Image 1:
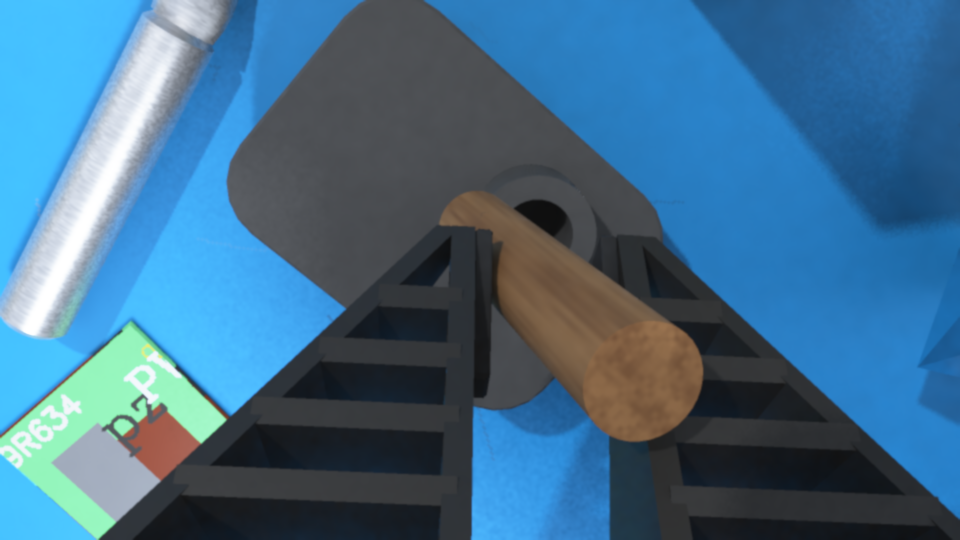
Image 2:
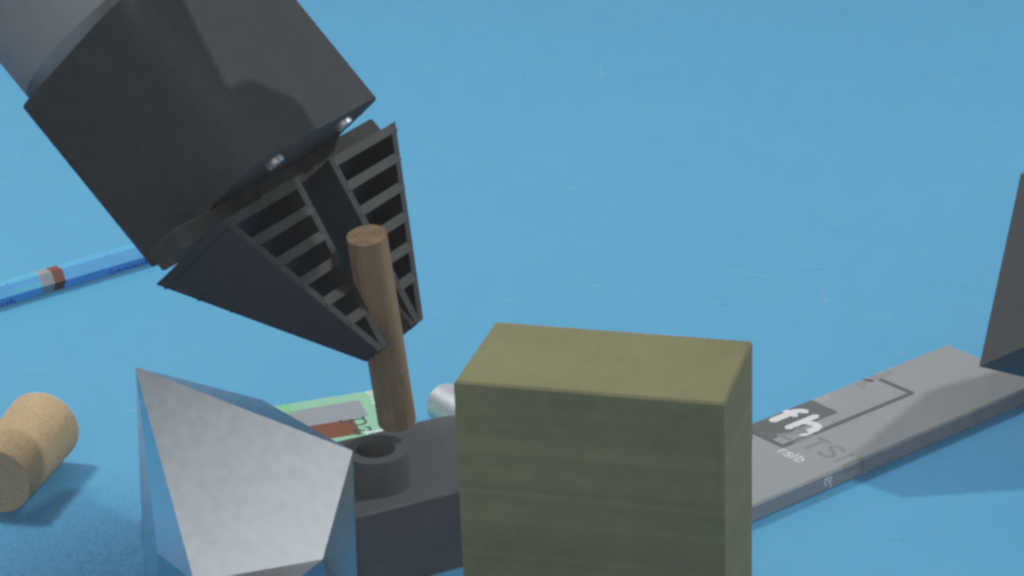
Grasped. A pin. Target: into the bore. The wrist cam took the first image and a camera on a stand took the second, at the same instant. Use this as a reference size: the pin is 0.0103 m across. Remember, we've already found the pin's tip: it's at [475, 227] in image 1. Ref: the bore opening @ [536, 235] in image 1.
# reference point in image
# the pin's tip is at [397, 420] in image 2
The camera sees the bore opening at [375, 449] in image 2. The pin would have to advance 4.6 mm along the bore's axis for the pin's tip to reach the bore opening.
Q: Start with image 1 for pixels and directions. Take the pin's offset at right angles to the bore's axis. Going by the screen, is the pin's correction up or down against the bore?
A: The correction is down on the screen.
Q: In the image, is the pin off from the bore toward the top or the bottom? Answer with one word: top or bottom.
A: top
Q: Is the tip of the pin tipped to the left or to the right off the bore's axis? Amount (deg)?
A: 11° left
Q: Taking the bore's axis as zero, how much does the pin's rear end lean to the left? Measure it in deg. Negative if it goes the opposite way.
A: -11
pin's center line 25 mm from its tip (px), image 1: [526, 274]
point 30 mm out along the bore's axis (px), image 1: [566, 295]
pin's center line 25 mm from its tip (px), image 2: [384, 343]
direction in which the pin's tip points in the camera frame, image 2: [0.11, 0.84, 0.53]
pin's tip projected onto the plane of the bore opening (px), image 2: [398, 436]
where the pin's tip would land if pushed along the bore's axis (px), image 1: [474, 220]
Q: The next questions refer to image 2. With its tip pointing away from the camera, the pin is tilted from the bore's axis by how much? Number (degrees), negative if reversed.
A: 10
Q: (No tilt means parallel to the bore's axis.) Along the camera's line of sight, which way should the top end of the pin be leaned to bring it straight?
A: Away from the camera
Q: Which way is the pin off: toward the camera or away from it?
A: Away from the camera, 7.0 mm.
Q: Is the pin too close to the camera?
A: No.
